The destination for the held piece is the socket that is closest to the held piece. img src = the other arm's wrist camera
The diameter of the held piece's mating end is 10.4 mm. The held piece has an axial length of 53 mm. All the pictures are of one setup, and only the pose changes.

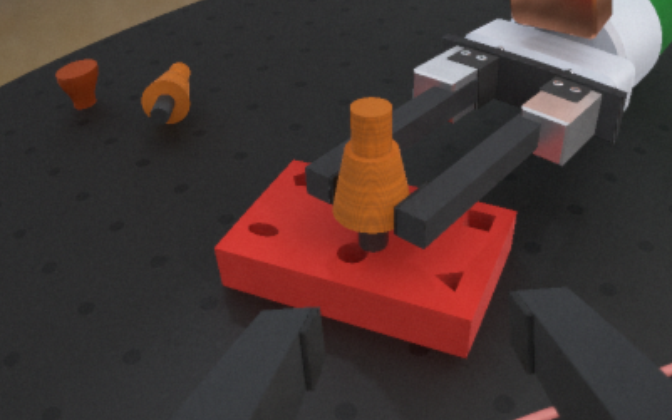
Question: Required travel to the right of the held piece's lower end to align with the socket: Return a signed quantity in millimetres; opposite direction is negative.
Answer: -7.3
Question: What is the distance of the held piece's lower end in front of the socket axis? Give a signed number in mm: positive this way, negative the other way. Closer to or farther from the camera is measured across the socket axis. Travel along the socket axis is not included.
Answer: -1.1
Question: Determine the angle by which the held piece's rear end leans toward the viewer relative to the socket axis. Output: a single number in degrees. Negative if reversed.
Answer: 0
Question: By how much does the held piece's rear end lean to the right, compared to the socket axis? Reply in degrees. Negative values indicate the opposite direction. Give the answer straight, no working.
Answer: 0
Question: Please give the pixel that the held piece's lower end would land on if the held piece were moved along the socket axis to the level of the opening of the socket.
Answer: (373, 250)

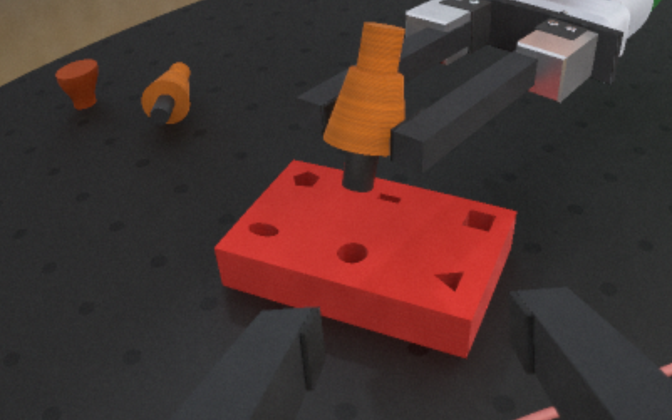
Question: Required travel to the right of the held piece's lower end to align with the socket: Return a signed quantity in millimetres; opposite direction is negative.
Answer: -2.5
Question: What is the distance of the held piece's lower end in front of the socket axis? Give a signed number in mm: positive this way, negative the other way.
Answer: -3.2
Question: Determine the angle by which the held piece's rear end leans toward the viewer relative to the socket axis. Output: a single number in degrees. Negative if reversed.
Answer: -15
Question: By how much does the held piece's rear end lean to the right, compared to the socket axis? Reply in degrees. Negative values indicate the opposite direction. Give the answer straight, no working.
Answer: 11
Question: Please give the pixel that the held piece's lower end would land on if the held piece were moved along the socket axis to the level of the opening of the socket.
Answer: (359, 246)

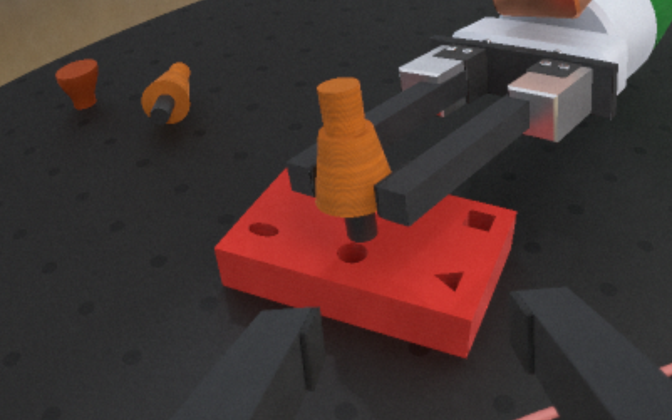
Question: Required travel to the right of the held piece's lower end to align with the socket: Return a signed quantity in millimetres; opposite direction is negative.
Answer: -3.8
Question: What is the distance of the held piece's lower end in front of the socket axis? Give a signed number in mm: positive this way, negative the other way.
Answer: 3.4
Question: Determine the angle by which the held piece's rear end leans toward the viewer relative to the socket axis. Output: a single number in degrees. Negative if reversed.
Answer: -6
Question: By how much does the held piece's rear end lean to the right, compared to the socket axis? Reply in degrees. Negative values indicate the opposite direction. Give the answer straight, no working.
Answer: -6
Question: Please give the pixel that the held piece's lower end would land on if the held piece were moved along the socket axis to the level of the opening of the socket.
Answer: (363, 258)

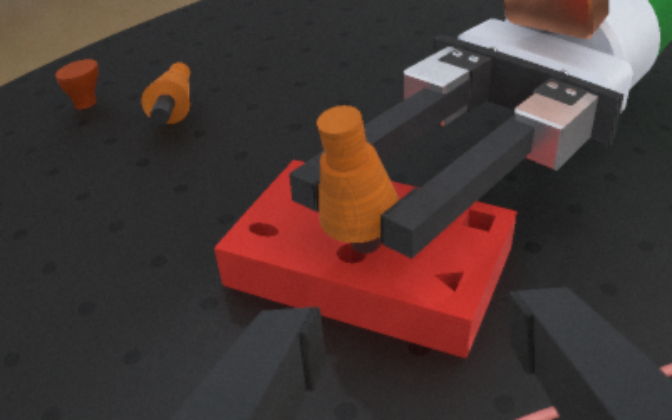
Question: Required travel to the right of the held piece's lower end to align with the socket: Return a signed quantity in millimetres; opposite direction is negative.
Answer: -5.1
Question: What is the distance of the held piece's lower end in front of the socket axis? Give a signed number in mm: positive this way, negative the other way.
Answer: 3.2
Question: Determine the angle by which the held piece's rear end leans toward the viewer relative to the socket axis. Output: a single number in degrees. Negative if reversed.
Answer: 8
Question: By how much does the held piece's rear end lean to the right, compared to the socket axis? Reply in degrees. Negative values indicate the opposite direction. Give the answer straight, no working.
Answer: -8
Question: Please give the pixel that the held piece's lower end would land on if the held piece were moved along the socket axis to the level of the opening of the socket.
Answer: (367, 258)

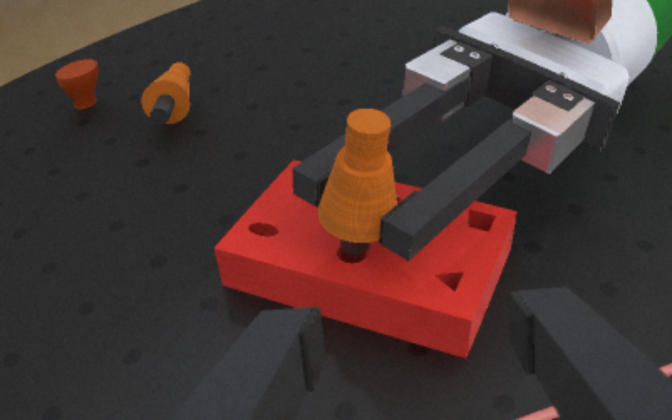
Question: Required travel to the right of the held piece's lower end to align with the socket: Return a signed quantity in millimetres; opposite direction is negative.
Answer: -1.0
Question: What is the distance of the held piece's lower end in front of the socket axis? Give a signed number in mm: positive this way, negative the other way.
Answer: -1.0
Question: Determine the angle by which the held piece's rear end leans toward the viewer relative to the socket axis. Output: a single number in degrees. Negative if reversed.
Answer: 7
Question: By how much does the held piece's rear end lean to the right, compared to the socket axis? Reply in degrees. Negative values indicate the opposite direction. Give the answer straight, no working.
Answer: 6
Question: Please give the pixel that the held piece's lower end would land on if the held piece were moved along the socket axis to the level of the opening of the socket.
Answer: (355, 250)

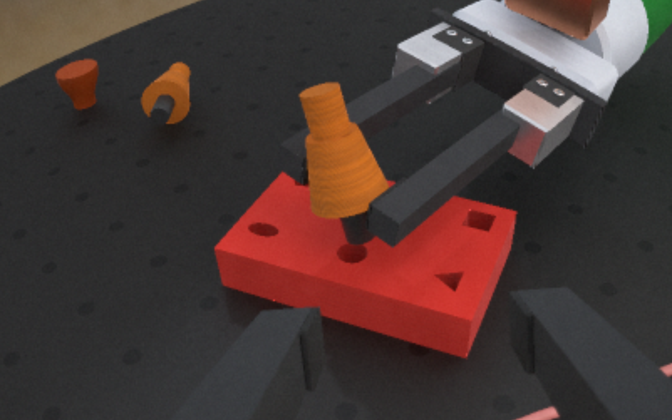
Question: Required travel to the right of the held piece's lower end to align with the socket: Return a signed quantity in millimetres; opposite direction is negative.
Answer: -3.3
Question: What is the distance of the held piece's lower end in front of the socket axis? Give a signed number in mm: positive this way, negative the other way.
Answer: 1.6
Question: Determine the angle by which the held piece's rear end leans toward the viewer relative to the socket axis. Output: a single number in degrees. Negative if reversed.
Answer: -11
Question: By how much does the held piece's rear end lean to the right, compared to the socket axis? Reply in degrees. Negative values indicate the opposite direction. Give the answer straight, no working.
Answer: -12
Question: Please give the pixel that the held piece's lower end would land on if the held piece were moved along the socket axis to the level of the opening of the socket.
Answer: (362, 255)
